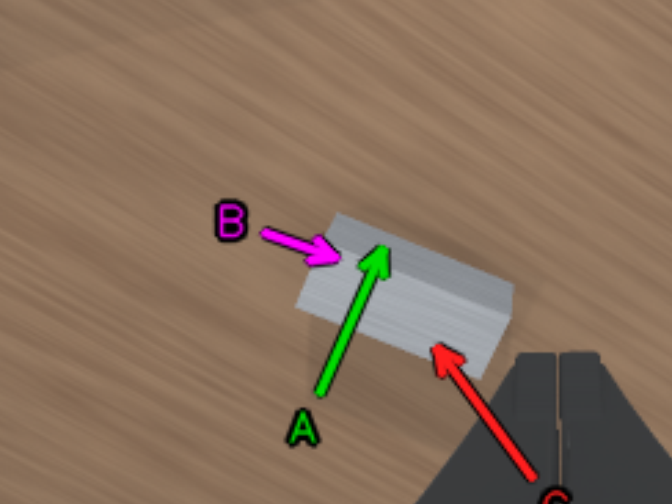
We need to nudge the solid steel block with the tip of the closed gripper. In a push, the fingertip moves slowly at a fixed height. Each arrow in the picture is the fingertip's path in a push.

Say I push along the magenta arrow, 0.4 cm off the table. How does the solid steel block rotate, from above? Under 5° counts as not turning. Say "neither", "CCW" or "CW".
neither
